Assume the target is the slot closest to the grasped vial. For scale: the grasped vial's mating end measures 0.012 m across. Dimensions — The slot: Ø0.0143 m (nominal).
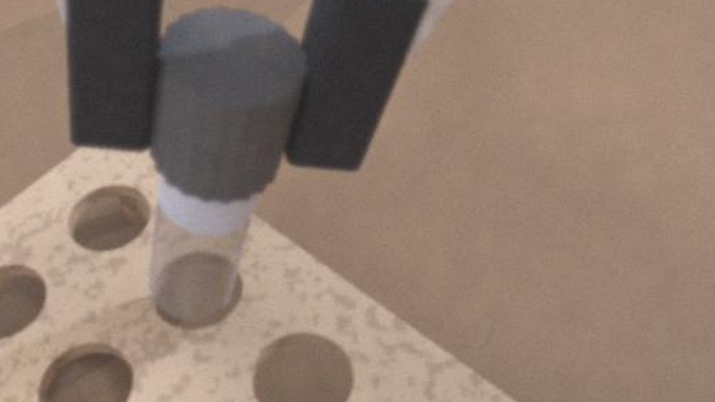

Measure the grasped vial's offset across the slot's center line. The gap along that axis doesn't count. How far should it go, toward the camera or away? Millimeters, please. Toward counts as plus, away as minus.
-3.5 mm

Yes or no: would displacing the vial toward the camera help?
No

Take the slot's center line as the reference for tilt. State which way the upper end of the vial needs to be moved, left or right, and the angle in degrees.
Left, 16 degrees
